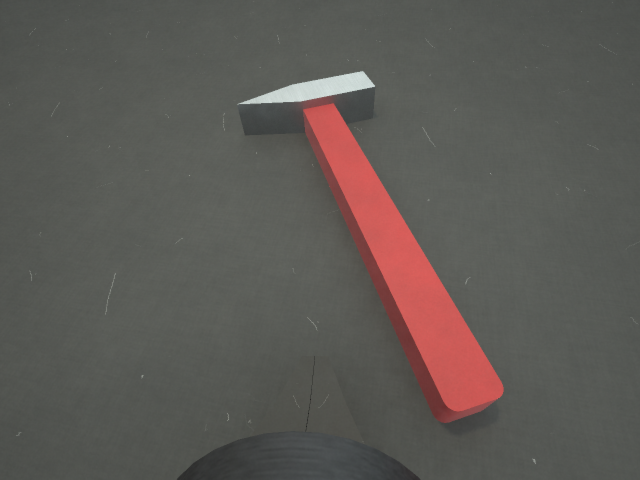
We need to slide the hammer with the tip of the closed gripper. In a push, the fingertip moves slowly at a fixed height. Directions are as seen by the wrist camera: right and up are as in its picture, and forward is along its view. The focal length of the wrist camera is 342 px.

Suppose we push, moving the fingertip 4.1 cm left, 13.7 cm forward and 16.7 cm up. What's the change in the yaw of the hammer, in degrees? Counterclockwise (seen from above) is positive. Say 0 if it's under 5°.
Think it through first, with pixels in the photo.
The push goes from [315, 364] to [269, 107].
In the photo, it goes mostly up.
The center of mass is at [323, 115]. Projected to the push's height, it's at [323, 123].
The push's line passes left of the center of mass.
Pushing up, left of the center of mass, turns it clockwise.
Answer: -29

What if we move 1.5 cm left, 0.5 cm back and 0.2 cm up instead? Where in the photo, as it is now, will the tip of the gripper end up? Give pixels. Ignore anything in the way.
[279, 363]
